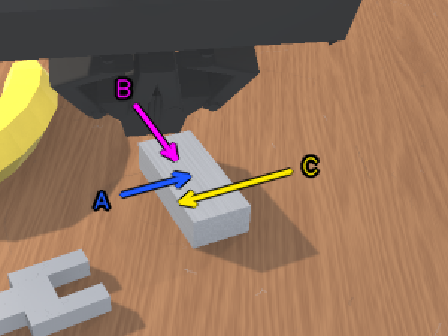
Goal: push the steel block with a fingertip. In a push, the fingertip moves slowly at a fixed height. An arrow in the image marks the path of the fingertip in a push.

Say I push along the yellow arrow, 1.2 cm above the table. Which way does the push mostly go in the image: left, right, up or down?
left

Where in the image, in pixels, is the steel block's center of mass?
[191, 185]

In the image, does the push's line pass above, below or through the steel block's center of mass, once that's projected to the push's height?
Below it

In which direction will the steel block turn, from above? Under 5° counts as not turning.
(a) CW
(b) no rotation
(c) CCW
a
